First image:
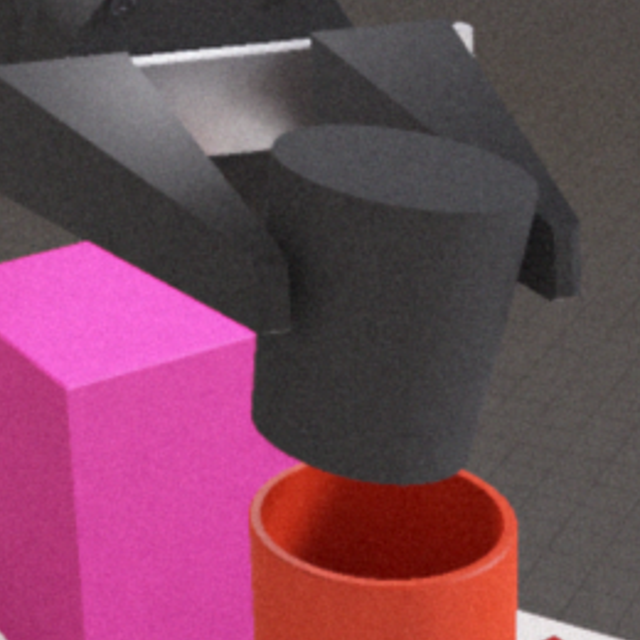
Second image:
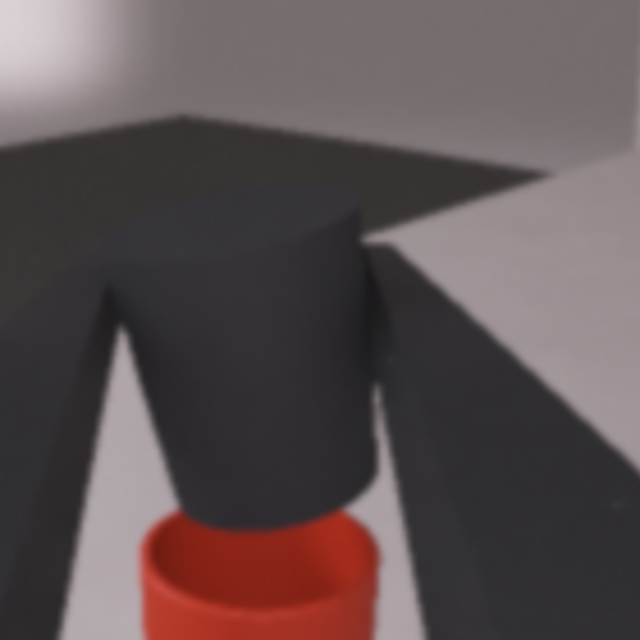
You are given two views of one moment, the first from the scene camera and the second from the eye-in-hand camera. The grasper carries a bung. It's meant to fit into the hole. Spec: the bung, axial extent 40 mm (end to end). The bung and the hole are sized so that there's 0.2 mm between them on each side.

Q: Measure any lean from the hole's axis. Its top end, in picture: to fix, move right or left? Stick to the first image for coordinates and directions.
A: left
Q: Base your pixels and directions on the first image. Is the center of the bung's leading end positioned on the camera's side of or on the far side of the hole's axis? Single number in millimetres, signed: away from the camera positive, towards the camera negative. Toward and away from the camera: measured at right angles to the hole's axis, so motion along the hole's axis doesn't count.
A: 0.7
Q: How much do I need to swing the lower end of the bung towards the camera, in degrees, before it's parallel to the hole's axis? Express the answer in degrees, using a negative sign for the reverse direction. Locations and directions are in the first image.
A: -2.7
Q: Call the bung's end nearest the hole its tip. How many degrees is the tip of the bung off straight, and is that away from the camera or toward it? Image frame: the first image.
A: 2.7°, toward the camera
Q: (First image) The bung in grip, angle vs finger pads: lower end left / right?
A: Left
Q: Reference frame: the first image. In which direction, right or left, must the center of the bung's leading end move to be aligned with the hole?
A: Right
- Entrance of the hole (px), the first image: (379, 514)
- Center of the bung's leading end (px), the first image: (358, 431)
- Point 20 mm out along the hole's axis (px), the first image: (376, 387)
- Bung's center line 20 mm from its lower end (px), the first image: (380, 300)
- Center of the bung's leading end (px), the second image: (277, 479)
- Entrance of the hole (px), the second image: (260, 547)
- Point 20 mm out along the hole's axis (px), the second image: (261, 430)
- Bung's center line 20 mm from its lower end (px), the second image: (253, 354)
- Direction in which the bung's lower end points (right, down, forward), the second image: [0.18, 0.94, 0.30]
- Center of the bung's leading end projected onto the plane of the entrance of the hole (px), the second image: (275, 552)
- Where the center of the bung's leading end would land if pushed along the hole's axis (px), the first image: (360, 511)
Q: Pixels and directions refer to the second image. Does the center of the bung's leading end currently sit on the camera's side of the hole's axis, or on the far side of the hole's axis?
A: Camera's side
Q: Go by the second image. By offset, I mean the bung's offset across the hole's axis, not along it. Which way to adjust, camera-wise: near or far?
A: Far.
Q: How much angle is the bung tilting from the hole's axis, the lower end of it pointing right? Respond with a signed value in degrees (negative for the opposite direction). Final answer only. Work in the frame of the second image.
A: 10.3
